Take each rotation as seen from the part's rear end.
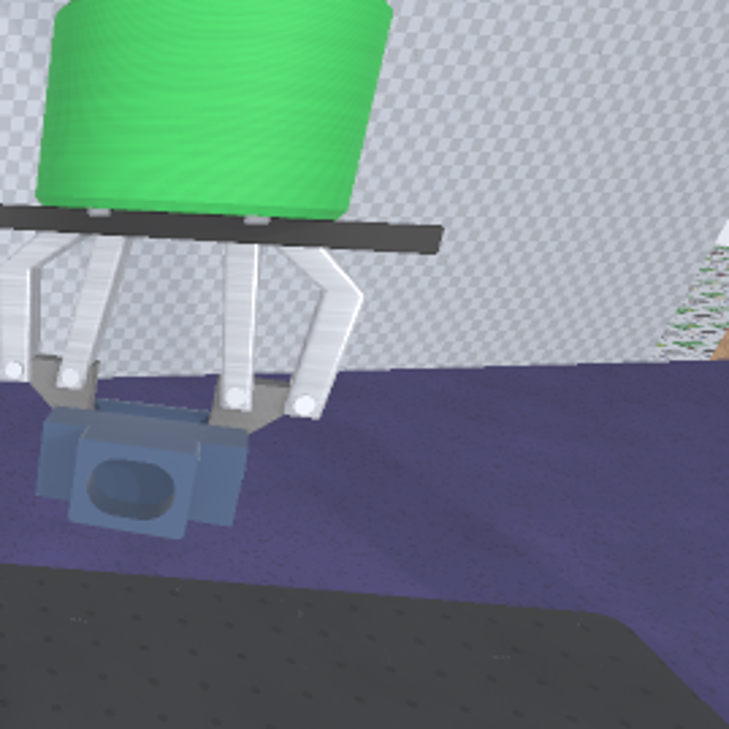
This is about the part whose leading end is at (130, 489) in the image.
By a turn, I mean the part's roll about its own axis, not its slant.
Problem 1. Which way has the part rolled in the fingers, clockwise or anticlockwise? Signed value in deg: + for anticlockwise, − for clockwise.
0.0

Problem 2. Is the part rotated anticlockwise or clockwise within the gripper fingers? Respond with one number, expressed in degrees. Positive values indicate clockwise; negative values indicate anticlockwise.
0.0
